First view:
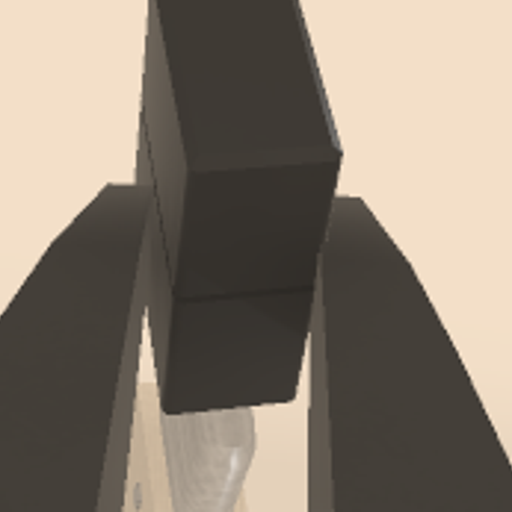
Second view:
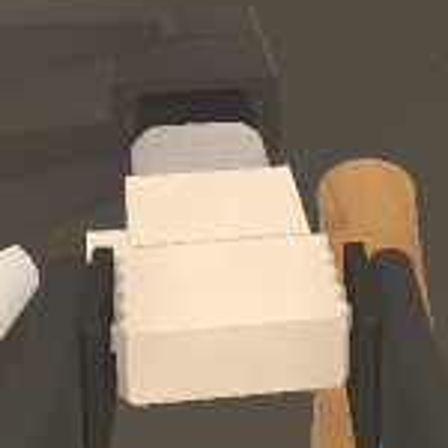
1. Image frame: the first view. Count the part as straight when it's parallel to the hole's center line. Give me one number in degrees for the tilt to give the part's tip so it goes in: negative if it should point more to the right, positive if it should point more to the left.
+6°
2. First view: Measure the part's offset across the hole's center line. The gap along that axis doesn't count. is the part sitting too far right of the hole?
yes
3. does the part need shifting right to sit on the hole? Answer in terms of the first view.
no
